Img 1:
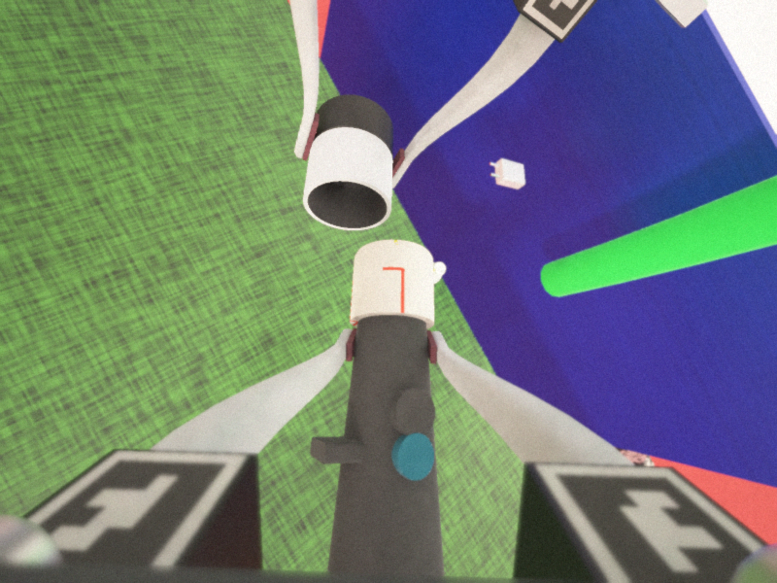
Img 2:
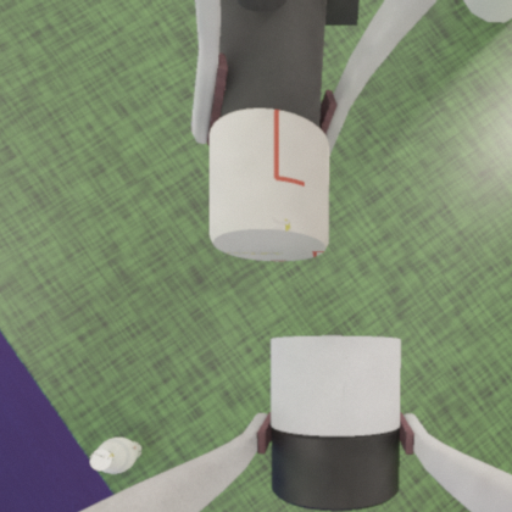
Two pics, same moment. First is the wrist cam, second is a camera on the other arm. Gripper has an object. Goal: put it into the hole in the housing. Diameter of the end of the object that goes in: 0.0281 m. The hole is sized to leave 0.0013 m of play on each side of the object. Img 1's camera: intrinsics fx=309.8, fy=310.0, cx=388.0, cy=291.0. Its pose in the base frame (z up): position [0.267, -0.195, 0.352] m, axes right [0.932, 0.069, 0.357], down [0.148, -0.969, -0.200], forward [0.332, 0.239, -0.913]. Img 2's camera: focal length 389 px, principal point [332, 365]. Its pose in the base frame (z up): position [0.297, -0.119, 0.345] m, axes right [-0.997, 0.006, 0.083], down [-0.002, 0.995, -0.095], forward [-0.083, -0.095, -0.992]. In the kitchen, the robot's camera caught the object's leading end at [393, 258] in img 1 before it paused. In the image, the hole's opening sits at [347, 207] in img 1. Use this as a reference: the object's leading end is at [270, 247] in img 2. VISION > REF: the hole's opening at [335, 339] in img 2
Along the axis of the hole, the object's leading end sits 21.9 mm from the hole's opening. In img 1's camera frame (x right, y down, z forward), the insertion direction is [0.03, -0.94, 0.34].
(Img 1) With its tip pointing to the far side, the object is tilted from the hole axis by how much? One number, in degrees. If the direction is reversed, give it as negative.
0

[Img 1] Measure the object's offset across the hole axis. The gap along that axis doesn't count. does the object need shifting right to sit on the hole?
no

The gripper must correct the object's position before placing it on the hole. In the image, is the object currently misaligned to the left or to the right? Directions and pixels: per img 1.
To the right

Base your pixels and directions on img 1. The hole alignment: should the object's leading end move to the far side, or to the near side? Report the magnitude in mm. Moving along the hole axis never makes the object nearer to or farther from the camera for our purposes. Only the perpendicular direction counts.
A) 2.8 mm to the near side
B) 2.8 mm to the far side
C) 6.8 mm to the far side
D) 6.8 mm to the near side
B

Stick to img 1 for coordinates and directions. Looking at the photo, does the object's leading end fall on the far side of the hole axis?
No
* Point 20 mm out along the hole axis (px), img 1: [343, 253]
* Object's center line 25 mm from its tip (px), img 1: [391, 325]
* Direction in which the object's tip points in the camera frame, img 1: [0.03, -0.94, 0.34]
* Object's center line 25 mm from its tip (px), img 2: [270, 143]
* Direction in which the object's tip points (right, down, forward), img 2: [0.00, 1.00, 0.02]
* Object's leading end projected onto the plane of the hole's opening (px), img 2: [270, 337]
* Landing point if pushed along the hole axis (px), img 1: [394, 206]

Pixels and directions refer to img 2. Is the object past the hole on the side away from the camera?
No

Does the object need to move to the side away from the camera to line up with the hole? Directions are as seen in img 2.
Yes

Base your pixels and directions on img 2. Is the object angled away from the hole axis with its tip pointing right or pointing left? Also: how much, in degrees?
0°
